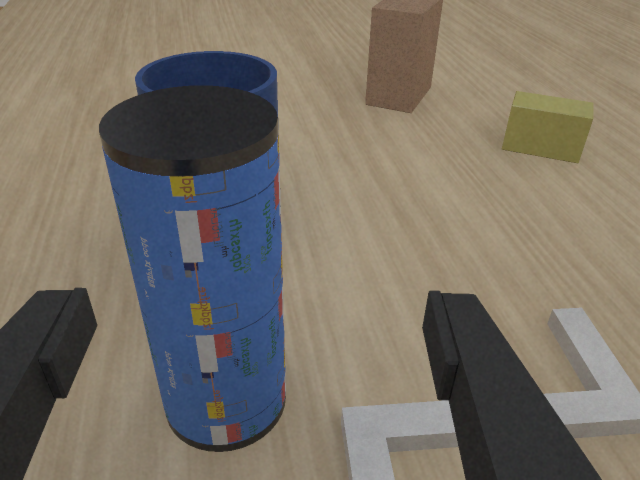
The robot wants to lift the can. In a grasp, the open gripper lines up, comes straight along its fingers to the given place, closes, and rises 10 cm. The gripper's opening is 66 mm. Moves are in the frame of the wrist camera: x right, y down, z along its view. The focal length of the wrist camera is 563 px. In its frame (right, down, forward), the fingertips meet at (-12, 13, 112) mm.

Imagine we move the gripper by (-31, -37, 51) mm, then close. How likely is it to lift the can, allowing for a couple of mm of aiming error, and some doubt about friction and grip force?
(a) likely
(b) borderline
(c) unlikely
b

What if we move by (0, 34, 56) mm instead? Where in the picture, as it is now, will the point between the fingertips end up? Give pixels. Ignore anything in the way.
(279, 399)

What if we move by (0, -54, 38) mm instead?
(275, 88)

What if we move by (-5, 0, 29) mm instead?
(252, 293)
